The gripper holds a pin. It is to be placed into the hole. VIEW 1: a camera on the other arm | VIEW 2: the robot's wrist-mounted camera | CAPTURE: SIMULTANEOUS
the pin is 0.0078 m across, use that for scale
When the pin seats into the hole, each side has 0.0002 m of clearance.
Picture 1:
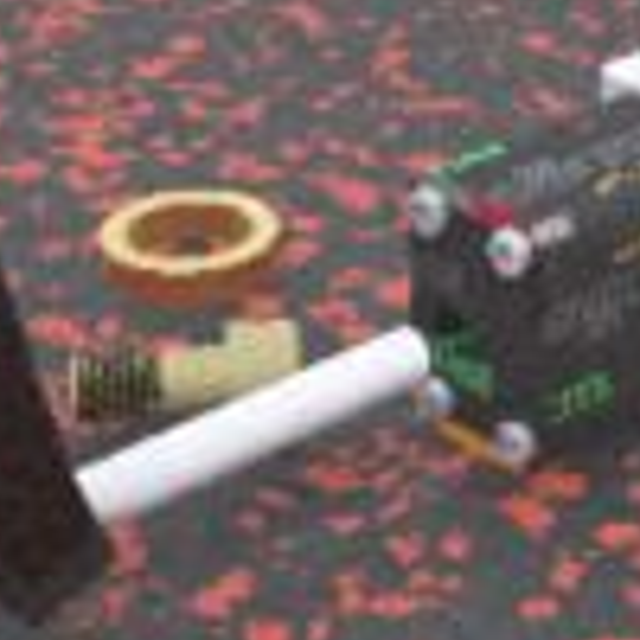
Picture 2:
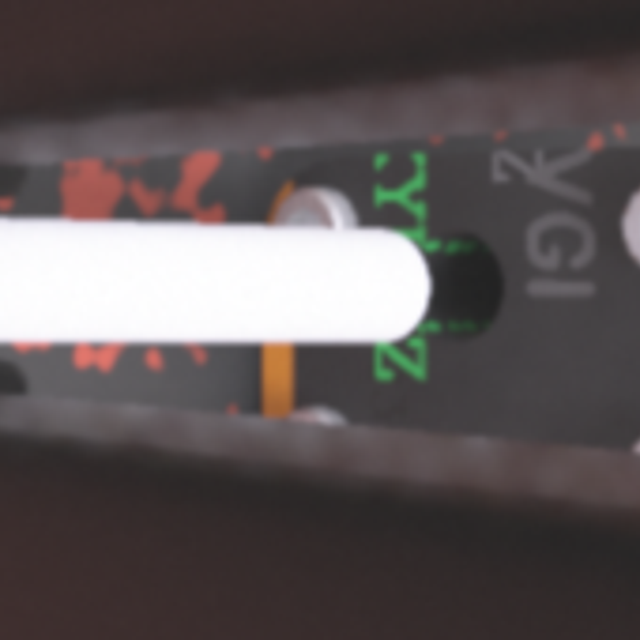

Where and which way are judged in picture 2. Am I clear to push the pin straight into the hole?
Yes. It's lined up and straight, so slide it straight in.
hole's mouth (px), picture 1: (455, 335)
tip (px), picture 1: (413, 355)
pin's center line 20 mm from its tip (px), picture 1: (297, 408)
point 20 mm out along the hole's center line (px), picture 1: (342, 387)
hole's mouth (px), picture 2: (454, 286)
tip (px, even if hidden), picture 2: (383, 285)
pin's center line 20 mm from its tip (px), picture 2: (185, 282)
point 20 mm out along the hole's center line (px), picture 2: (263, 284)
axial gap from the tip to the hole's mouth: 7.6 mm
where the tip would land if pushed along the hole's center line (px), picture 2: (454, 286)
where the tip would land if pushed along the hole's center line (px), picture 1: (455, 335)
